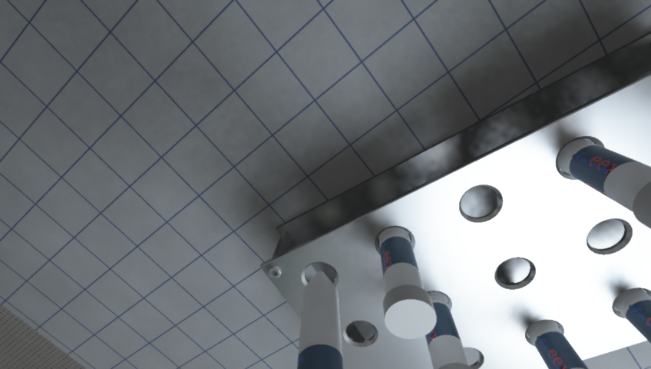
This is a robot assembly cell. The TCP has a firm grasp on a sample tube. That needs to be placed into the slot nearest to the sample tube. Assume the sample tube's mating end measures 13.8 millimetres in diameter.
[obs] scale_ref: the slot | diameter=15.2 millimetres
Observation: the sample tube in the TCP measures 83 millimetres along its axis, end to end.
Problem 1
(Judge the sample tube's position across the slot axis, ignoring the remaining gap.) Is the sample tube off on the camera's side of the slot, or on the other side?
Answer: the camera's side
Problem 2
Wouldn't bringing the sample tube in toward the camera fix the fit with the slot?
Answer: No
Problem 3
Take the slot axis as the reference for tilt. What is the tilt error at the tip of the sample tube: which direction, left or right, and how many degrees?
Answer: Left, 6°
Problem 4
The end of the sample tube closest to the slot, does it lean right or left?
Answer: It leans left.
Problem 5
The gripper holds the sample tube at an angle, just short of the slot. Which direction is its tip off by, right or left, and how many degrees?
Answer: Left, 6 degrees
